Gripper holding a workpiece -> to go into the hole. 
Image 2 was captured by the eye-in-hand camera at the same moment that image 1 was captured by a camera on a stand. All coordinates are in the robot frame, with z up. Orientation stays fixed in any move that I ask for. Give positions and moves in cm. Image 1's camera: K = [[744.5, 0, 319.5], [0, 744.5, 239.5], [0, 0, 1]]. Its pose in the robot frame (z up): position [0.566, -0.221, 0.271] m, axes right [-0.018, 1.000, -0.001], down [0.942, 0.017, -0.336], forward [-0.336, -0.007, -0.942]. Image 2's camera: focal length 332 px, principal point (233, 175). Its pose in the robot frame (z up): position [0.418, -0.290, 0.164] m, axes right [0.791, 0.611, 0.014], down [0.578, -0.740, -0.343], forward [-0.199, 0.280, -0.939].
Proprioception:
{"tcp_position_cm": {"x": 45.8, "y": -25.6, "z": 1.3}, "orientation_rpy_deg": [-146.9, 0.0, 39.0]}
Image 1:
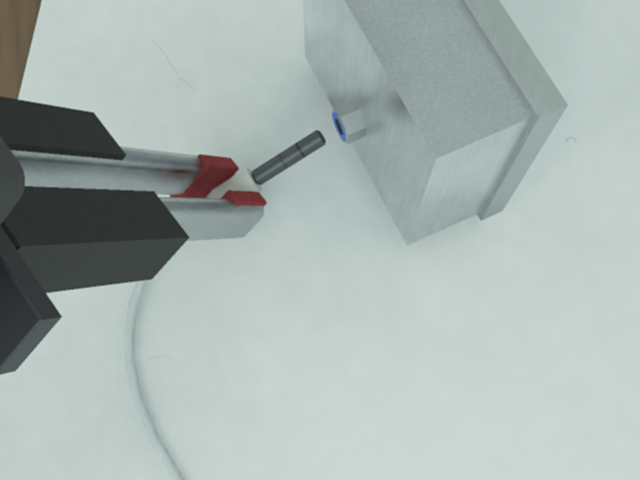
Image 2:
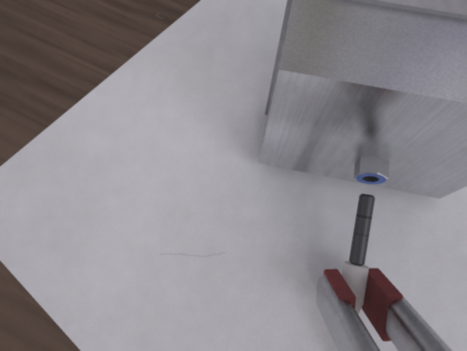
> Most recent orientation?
[-146.9, 0.0, 39.0]
